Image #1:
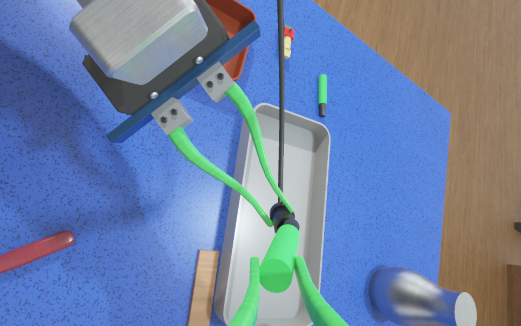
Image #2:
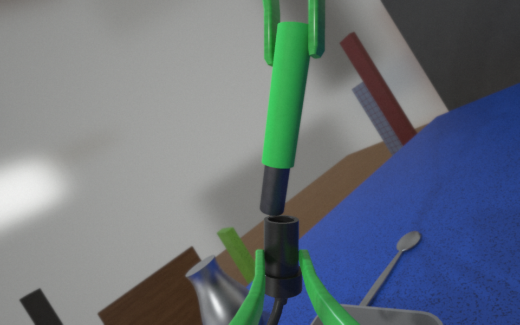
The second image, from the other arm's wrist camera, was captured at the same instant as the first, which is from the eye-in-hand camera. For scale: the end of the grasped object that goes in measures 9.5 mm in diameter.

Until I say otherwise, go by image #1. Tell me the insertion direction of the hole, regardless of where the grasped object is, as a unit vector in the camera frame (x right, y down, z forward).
[-0.02, -0.14, 0.99]
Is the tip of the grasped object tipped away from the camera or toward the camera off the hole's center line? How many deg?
10° away
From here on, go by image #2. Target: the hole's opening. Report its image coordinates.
(281, 219)
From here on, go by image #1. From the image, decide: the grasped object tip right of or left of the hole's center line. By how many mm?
3.4 mm right
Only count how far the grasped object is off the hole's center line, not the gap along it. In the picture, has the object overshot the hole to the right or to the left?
It has overshot to the right.
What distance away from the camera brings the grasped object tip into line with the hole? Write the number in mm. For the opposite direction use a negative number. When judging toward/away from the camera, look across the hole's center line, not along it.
1.7
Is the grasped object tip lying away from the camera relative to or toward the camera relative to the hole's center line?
Toward
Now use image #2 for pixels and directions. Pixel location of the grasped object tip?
(271, 210)
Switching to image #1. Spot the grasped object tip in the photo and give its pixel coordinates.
(291, 226)
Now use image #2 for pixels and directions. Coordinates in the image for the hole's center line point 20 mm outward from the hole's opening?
(281, 167)
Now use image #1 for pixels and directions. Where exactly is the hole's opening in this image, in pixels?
(285, 228)
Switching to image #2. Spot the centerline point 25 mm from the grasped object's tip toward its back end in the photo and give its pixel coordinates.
(280, 147)
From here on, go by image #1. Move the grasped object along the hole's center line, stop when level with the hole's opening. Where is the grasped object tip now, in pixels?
(290, 224)
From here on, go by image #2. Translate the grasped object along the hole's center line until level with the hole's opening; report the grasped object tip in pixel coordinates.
(271, 219)
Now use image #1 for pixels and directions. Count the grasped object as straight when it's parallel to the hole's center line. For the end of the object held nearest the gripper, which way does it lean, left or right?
left
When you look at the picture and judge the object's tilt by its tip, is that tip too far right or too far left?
The tip is too far right.
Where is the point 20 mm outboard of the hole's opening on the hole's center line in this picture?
(290, 243)
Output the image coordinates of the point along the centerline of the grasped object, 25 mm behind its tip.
(286, 239)
